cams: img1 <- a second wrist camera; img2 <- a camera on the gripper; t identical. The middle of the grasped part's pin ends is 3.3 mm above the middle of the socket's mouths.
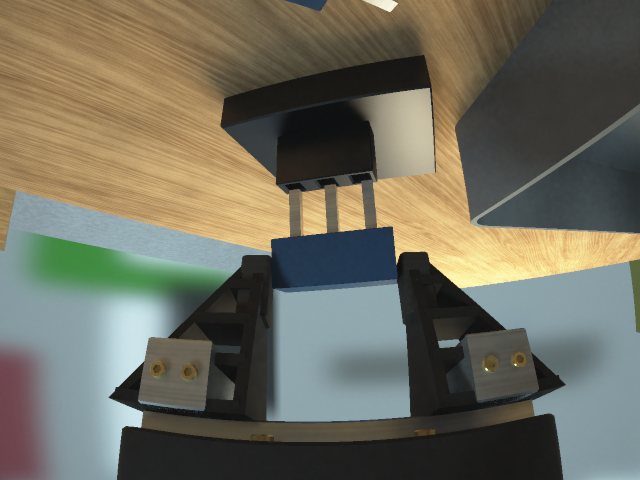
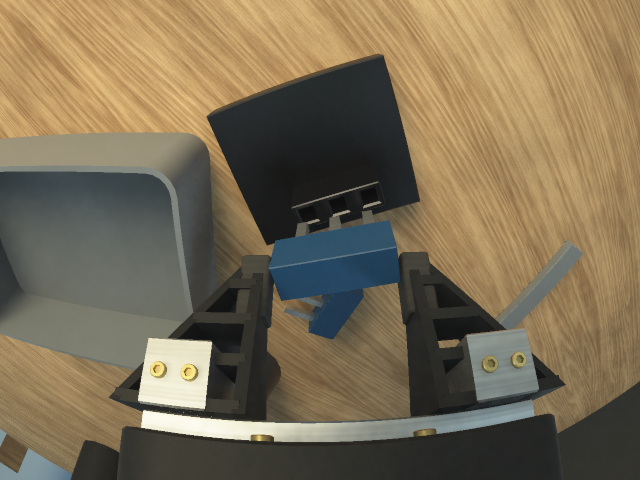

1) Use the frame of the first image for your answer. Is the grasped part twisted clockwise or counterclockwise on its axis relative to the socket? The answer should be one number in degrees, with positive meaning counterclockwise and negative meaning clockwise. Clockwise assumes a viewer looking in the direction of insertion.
-6
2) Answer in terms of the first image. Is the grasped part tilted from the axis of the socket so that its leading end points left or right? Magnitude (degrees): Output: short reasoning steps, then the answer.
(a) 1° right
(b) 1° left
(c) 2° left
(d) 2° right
Leading end at (330, 186)
30 mm back along its center line: (336, 278)
If it were straight, that would be at (332, 278)
The difference has a component of 3.5 px right
At about 3.28 px/mm, that's 3.5 / 3.28 = 1.1 mm
Its rear end leans asin(1.1 / 30) = 2° that way, so its leading end points left
So: c
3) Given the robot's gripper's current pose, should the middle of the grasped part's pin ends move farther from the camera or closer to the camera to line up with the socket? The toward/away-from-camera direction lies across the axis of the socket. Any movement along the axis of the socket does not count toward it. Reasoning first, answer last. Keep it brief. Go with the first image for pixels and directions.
The first image: leading end at (330, 186), socket at (326, 183)
The second image: leading end at (335, 220), socket at (338, 206)
Let g be the gap along the axis, d the offset away from the first image's camera, and s the offset to the right in the first image
s ≈ 1.4 mm
In the first image it looks 1.2 mm out along the axis: 0.91 g + 0.41 d = 1.2
In the second image it looks 5.2 mm out along the axis: 0.46 g - 0.89 d - 0.08 s = 5.2
Solving: g = 3.3 mm, d = -4.3 mm
So: Farther
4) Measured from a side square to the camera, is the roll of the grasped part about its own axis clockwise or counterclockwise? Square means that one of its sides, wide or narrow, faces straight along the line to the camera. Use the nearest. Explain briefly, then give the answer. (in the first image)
Across its leading end, its midline runs from (290, 192) to (372, 181)
Square to the camera, that would run from (289, 189) to (372, 184)
So it's rolled about 9° counterclockwise
So: Counterclockwise
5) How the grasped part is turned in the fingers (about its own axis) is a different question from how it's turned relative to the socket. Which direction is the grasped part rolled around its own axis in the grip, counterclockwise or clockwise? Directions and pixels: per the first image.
Counterclockwise
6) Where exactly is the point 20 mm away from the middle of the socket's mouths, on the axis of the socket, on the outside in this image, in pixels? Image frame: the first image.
(327, 239)
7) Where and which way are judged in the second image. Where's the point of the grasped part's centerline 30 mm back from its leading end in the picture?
(335, 270)
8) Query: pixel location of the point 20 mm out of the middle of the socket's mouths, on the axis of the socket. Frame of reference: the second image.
(341, 234)
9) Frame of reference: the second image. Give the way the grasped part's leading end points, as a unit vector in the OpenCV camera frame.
[0.03, -0.53, 0.85]
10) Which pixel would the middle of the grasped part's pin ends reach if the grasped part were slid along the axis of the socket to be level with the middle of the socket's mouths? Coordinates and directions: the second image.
(334, 216)
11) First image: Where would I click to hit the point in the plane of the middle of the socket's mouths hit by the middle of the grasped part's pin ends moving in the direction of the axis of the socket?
(330, 177)
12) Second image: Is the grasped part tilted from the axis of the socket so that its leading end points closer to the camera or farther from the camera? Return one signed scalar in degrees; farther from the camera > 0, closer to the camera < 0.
0
